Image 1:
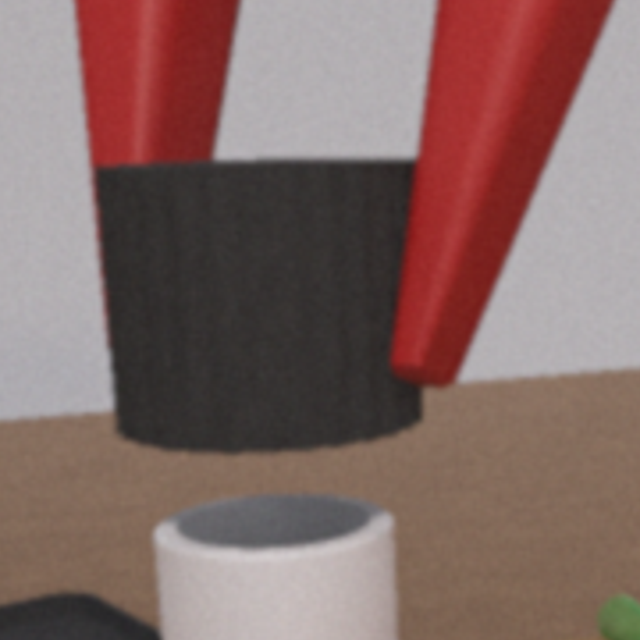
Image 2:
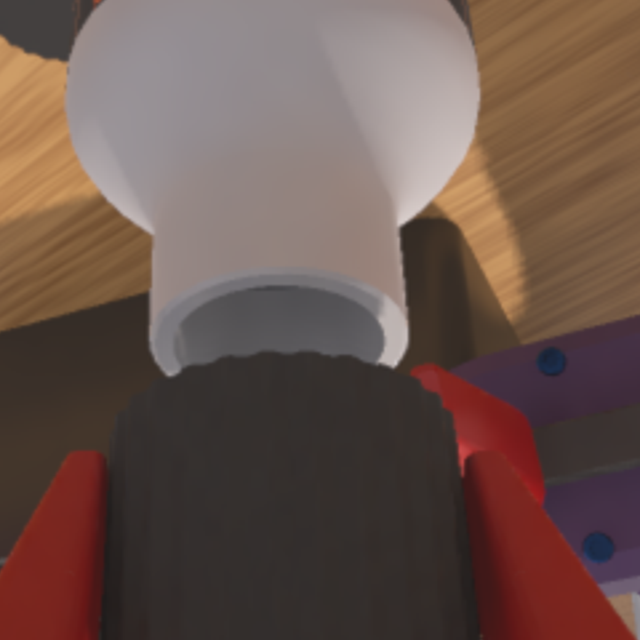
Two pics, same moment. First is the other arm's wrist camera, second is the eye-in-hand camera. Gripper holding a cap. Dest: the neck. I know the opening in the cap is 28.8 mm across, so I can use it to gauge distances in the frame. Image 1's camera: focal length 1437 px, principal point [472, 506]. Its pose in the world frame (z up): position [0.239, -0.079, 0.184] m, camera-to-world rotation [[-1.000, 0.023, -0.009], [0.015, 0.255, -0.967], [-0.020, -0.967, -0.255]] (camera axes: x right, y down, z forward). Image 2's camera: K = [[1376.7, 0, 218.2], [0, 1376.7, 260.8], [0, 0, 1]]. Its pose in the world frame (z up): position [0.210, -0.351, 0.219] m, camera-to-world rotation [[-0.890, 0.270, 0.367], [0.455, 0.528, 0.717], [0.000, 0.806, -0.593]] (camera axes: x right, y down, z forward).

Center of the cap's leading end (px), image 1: [271, 420]
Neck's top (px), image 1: [274, 521]
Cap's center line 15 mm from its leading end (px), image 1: [264, 287]
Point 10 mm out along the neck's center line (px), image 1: [269, 436]
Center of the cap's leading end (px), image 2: [282, 442]
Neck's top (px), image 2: [278, 346]
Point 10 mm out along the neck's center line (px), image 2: [281, 429]
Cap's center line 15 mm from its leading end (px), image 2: [287, 584]
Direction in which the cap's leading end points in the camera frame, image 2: [0.00, -0.81, 0.59]
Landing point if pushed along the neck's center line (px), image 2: [279, 343]
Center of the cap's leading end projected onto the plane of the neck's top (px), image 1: [277, 520]
